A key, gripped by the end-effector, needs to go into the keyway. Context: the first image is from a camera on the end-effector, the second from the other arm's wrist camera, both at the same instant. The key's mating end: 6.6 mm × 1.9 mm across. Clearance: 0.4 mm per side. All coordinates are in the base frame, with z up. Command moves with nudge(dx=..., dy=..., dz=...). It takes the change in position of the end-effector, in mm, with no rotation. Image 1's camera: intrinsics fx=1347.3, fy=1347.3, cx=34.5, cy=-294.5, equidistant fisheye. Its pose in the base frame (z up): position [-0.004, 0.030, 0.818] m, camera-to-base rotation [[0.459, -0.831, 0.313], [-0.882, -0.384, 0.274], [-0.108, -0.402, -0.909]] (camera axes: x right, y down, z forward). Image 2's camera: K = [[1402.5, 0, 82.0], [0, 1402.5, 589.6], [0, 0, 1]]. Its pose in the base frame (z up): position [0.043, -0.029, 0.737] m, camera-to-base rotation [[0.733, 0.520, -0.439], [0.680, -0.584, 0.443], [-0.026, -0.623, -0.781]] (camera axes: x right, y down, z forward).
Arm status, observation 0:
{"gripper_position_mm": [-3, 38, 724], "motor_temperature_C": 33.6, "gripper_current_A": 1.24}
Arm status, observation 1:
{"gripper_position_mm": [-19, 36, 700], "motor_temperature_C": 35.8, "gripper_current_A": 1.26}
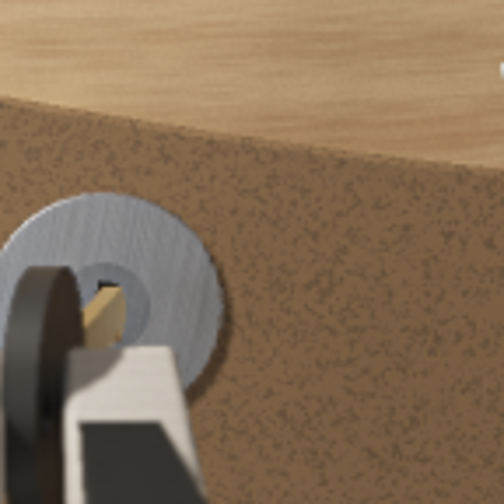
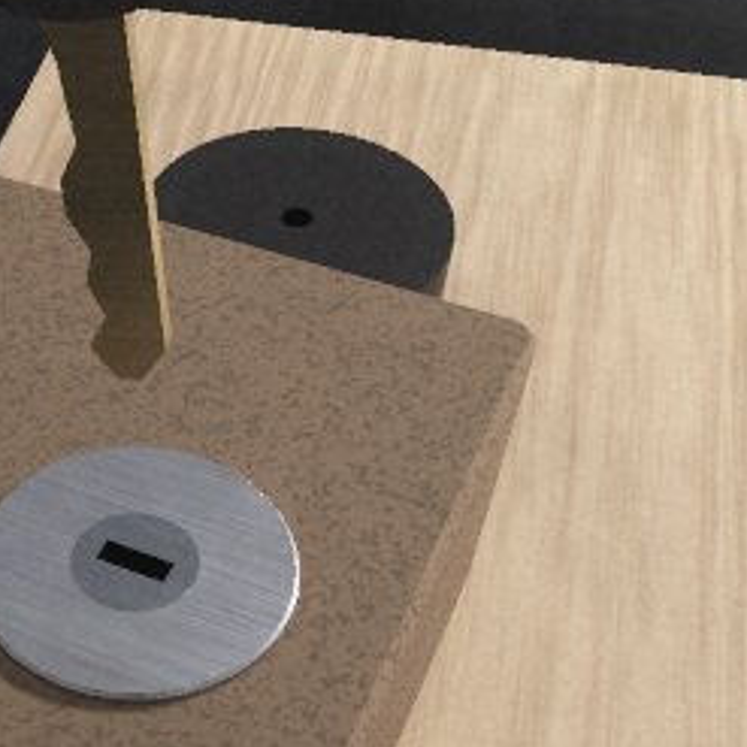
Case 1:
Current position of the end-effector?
[-19, 36, 700]

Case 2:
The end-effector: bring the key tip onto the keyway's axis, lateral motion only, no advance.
nudge(dx=-2, dy=3, dz=0)

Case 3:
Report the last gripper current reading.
1.26 A

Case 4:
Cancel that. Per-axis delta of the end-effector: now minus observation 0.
[-16, -2, -24]
